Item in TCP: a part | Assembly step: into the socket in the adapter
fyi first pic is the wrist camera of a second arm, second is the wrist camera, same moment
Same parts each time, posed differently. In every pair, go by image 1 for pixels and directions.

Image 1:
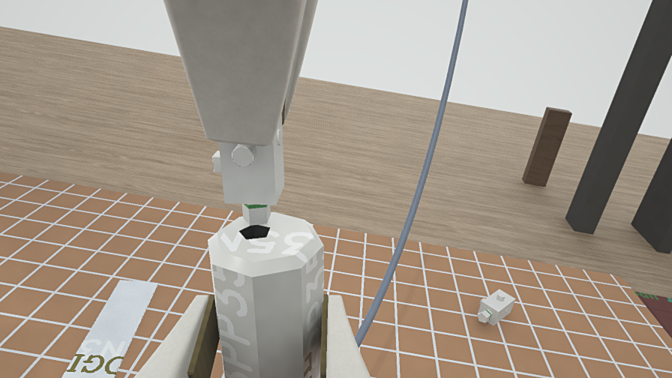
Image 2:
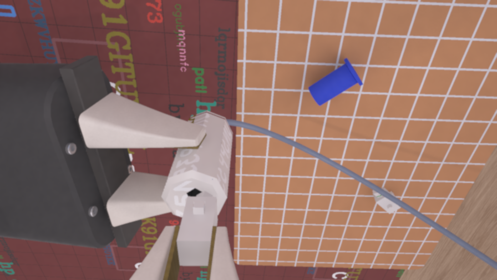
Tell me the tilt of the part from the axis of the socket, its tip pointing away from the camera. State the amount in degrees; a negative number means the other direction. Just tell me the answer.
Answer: 0.0

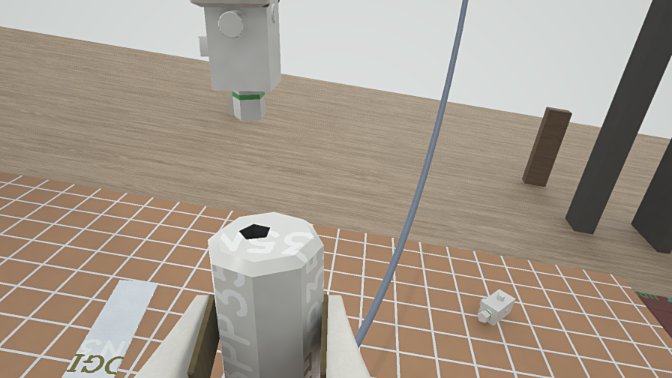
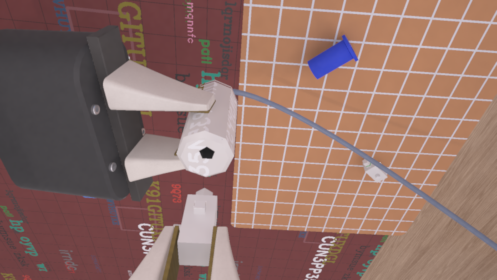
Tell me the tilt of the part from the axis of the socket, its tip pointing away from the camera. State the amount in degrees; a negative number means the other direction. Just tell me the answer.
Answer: 0.0

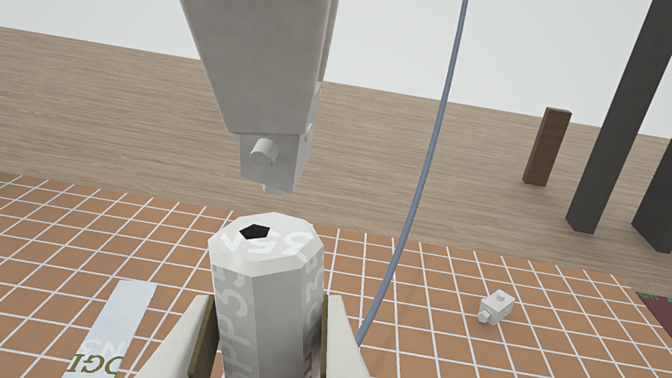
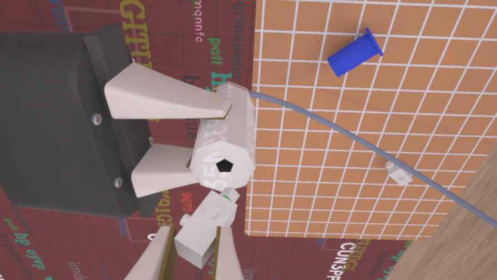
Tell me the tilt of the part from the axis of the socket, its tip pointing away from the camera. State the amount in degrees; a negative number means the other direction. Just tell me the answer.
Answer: +30.4

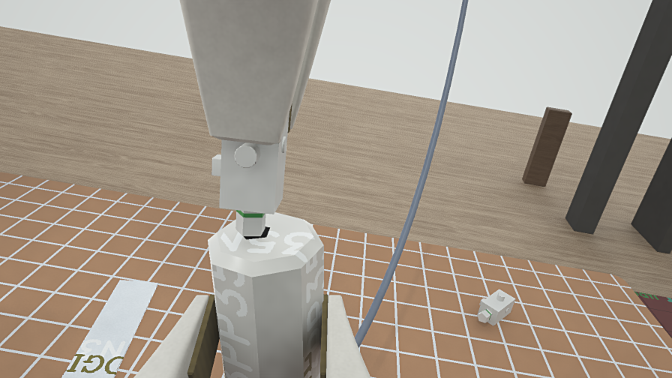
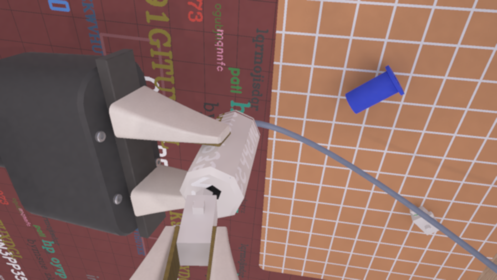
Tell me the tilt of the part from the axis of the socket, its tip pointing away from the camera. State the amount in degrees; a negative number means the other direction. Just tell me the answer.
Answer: -6.9
